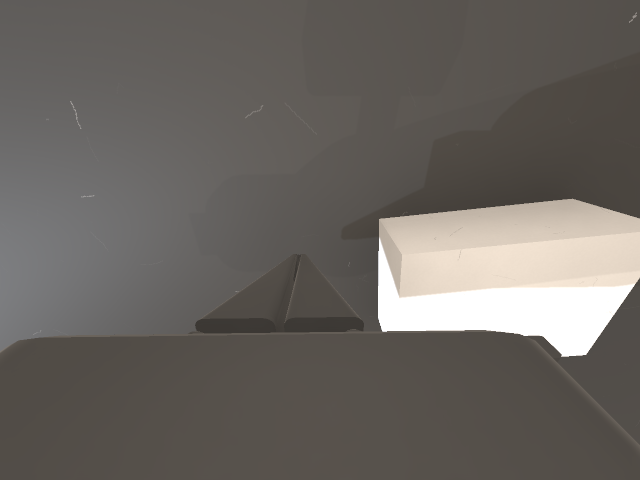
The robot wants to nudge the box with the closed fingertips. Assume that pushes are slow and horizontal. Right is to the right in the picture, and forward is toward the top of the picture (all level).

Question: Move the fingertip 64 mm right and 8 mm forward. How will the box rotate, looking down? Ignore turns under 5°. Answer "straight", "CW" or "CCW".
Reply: CW
